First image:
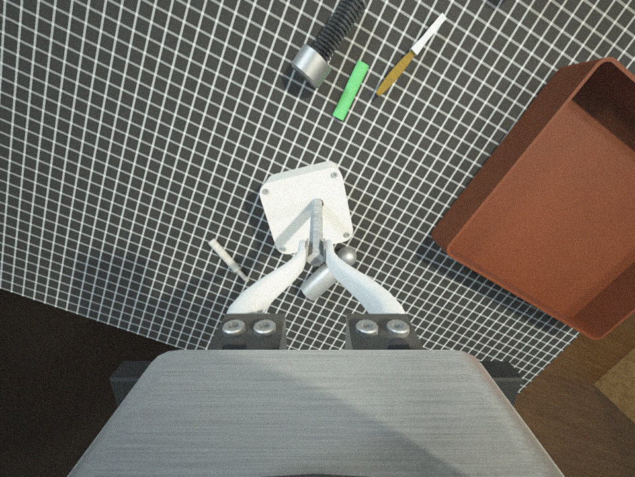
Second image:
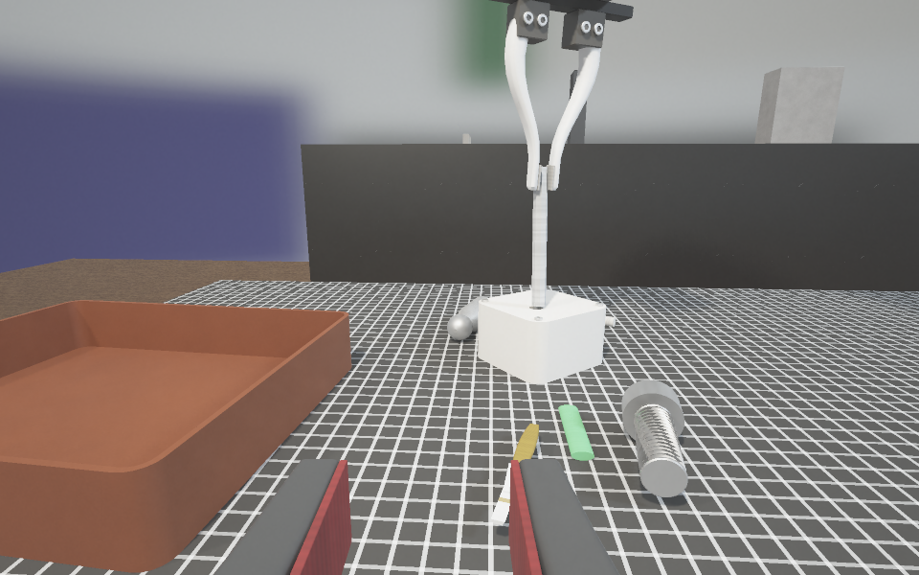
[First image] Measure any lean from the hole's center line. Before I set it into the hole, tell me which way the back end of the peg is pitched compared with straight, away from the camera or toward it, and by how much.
Away from the camera by 5°
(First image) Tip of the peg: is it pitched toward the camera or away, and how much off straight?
Toward, 5°
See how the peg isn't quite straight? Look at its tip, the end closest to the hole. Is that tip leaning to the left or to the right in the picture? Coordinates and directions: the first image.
Right
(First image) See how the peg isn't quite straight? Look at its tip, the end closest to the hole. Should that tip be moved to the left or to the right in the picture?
Left
